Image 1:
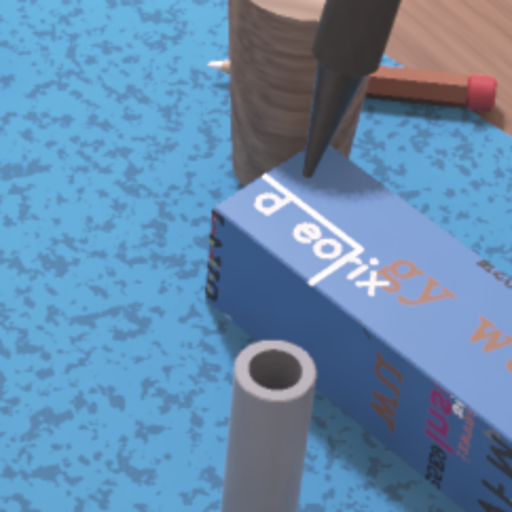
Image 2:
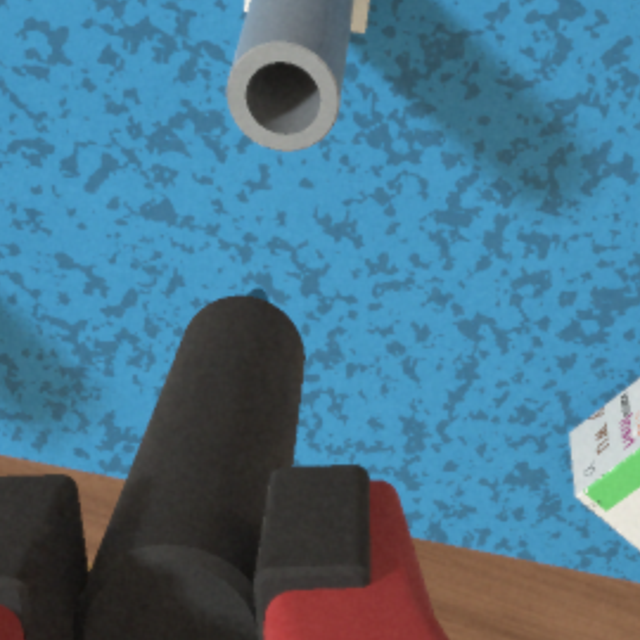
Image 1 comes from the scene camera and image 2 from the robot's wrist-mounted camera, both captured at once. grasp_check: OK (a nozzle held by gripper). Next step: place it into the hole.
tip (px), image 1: [307, 175]
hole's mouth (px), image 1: [275, 369]
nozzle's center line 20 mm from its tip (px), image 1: [331, 98]
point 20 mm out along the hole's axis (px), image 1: [281, 312]
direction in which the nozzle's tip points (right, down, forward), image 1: [-0.23, 0.83, 0.51]
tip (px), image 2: [258, 295]
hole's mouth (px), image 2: [283, 98]
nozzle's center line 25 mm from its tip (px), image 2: [246, 344]
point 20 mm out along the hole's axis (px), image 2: [272, 150]
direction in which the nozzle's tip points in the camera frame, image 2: [-0.05, -0.44, 0.90]
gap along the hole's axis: 65.9 mm
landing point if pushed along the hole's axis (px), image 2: [296, 99]
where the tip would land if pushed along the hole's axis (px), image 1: [283, 373]
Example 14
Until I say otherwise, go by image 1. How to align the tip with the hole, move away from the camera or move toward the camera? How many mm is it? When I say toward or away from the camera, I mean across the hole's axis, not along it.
away, 1.0 mm
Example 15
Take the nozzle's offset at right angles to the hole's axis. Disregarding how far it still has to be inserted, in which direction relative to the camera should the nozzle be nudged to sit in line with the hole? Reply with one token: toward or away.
away
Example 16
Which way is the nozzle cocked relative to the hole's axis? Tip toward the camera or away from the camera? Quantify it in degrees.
toward, 14°
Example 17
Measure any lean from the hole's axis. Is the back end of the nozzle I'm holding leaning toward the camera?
No.
